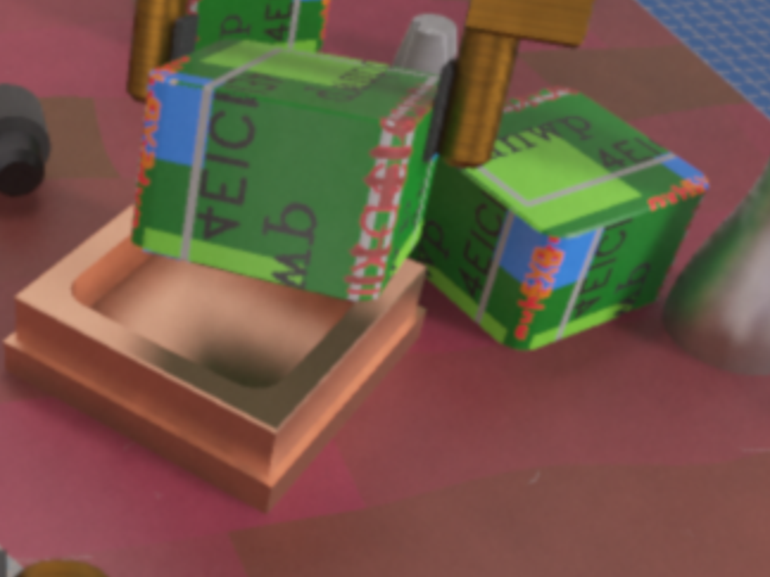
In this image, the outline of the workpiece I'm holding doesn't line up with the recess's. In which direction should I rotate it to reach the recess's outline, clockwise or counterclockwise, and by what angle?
Clockwise, 12°.
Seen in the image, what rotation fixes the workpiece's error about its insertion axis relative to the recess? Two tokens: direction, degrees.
clockwise 12
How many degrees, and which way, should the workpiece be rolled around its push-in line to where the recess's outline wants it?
12° clockwise.
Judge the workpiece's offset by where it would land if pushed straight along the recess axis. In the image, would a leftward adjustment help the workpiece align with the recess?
Yes
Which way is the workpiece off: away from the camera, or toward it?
toward
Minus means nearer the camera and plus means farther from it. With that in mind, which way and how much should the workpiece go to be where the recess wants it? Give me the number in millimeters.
+6.2 mm
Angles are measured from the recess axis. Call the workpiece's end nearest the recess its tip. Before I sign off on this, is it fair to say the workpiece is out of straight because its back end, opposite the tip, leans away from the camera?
Yes
